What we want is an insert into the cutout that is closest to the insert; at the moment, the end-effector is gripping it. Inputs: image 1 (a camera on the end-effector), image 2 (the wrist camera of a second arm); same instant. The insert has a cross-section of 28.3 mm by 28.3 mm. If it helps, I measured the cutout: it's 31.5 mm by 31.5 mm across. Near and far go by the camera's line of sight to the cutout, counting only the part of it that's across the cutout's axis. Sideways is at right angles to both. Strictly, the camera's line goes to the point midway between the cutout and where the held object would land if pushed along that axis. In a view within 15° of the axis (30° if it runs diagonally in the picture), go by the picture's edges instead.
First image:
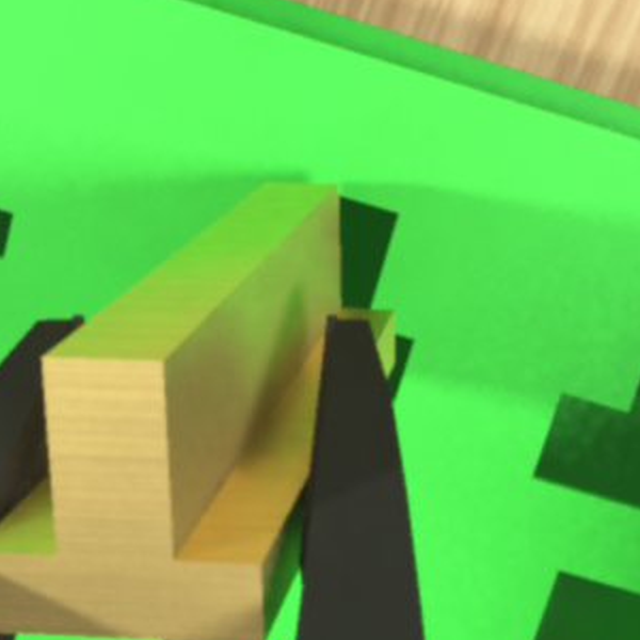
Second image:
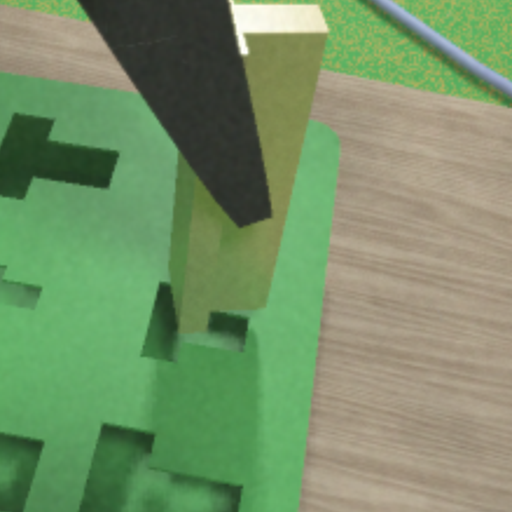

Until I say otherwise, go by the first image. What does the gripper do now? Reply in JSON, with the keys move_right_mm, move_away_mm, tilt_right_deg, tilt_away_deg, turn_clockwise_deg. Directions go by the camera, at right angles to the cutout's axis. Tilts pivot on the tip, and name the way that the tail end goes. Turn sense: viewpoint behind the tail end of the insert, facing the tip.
{"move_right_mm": 4.9, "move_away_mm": 4.1, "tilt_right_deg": 4, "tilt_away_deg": 0, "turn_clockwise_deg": 17}
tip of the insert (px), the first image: [304, 272]
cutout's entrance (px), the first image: [330, 289]
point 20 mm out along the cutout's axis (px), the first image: [314, 326]
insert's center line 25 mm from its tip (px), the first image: [267, 315]
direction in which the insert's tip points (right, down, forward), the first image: [0.09, -0.24, 0.97]
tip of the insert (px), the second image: [218, 297]
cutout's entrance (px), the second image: [198, 326]
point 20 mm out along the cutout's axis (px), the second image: [203, 284]
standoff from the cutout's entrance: 10.3 mm
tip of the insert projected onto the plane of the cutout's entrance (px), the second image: [215, 318]
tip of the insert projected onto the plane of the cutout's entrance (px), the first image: [312, 255]
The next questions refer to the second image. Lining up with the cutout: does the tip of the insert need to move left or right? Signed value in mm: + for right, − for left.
-5.0
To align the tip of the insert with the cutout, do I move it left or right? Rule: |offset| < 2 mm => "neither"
left
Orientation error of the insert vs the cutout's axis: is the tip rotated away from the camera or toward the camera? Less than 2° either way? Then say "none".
toward
